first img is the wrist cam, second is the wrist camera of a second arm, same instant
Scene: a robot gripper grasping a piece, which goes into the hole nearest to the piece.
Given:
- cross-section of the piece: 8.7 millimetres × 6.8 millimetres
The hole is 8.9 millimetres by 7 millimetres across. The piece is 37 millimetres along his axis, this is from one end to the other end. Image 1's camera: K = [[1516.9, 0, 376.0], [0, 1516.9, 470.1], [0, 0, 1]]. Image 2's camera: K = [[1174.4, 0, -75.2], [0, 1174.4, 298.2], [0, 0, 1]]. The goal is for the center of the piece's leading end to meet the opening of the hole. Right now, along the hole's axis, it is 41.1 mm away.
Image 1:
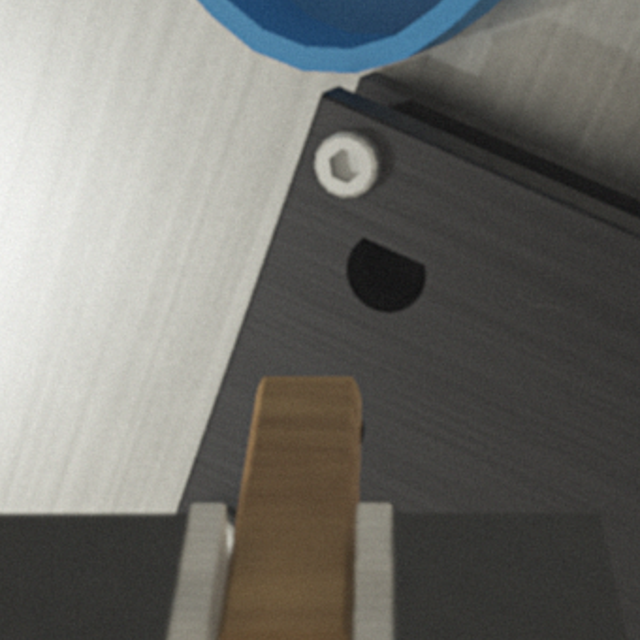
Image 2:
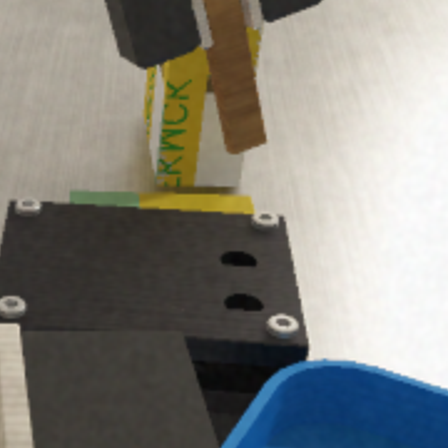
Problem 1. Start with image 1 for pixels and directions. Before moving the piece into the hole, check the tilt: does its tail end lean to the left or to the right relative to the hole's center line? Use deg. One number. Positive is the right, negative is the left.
16
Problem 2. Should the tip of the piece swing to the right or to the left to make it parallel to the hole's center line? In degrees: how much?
right, 16°
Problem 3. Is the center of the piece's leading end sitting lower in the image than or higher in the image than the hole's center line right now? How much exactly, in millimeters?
lower, 1 mm
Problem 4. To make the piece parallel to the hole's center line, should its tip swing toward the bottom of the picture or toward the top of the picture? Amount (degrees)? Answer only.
down, 6°
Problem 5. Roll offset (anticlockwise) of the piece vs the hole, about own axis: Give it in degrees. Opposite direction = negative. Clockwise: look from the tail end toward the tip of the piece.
20
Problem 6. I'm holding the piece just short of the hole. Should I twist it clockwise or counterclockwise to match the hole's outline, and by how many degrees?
Clockwise, 20 degrees.
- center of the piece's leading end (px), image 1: x=308, y=403
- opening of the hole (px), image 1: x=385, y=272
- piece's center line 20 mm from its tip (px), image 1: x=297, y=523
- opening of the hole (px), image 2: x=243, y=304
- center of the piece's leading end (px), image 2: x=246, y=144
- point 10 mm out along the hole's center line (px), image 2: x=249, y=267
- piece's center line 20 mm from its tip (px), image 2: x=229, y=58
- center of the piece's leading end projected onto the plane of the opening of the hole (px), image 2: x=222, y=304
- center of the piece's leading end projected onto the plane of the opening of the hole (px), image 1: x=429, y=284
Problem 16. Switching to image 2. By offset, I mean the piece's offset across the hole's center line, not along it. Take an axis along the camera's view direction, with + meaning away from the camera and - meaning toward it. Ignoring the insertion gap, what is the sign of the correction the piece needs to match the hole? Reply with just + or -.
+
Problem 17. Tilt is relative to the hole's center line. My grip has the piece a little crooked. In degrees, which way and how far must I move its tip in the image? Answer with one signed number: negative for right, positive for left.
17°
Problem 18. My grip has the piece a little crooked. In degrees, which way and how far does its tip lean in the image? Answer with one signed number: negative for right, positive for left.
-17°
